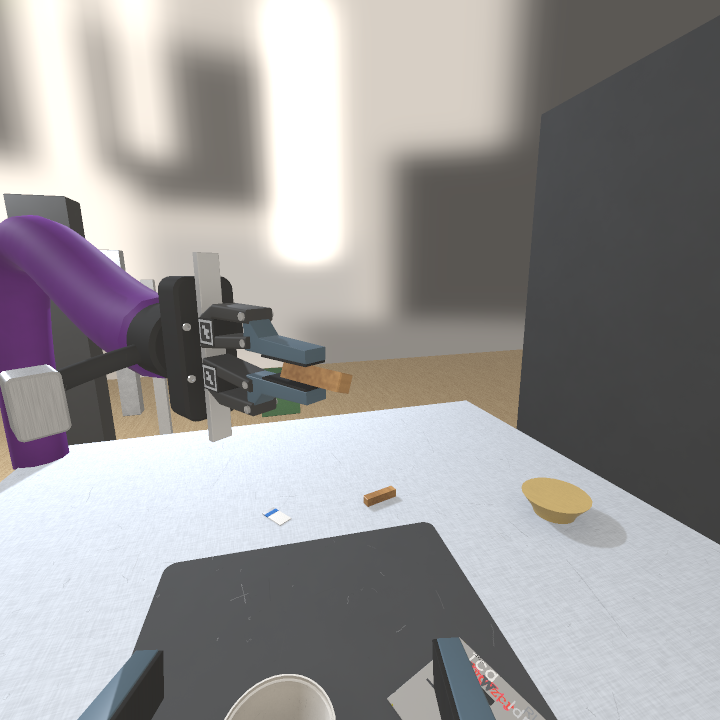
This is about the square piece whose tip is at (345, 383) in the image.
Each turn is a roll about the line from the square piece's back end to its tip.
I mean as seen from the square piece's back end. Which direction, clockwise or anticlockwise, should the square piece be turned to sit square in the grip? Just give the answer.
clockwise
